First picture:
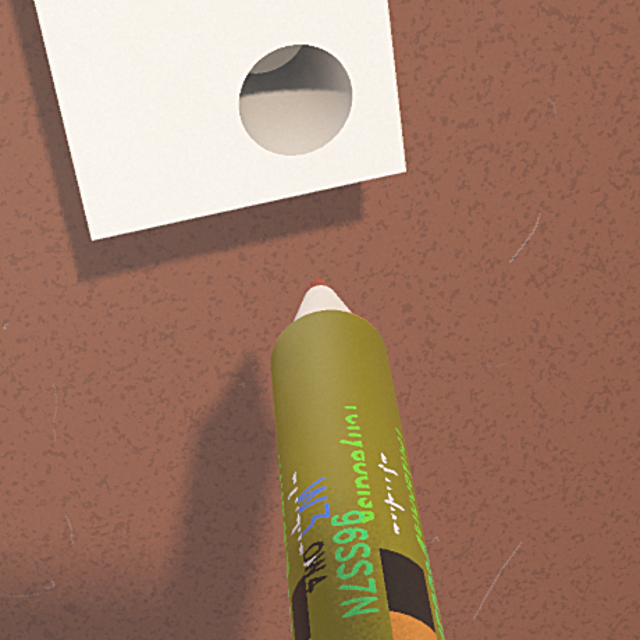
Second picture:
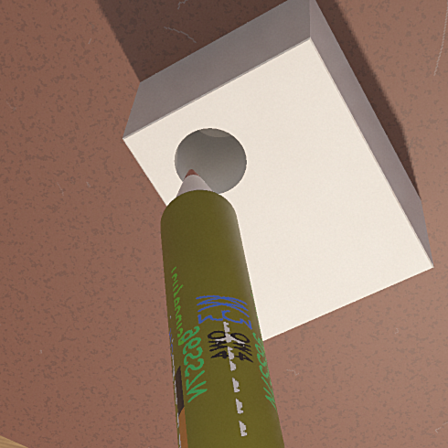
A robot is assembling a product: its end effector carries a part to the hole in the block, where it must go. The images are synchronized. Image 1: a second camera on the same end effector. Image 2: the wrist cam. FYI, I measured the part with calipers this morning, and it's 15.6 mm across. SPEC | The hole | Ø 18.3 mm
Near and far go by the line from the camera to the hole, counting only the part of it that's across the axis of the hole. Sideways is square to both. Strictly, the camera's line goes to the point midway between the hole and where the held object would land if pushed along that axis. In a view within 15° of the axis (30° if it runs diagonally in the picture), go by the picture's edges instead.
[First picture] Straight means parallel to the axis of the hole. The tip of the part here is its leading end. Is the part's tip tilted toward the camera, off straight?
No.

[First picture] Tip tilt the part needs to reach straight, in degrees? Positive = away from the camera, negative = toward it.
-5°

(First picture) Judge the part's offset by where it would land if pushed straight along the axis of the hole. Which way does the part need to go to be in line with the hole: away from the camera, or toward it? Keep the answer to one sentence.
It needs to go toward the camera.

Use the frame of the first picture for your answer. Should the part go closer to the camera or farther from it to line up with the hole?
Closer

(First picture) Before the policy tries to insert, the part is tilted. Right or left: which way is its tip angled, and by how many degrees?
Right, 6 degrees

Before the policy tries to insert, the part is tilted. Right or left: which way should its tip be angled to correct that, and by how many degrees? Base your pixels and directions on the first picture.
Left, 6 degrees
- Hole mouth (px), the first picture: (295, 101)
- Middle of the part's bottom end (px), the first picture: (317, 281)
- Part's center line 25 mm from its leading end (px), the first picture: (329, 362)
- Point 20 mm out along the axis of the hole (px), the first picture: (320, 152)
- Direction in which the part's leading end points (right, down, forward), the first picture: [-0.04, -0.56, 0.83]
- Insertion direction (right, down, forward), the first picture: [-0.17, -0.58, 0.79]
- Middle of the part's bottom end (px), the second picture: (191, 172)
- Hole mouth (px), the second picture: (210, 162)
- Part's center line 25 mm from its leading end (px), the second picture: (198, 225)
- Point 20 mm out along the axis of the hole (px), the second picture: (204, 198)
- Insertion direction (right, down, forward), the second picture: [0.11, -0.57, 0.82]
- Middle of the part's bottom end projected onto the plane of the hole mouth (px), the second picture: (202, 110)
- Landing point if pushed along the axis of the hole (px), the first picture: (275, 181)

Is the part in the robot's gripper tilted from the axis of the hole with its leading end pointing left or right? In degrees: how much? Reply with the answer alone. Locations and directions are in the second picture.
8° left

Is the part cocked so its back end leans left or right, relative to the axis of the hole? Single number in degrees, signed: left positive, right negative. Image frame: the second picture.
-8
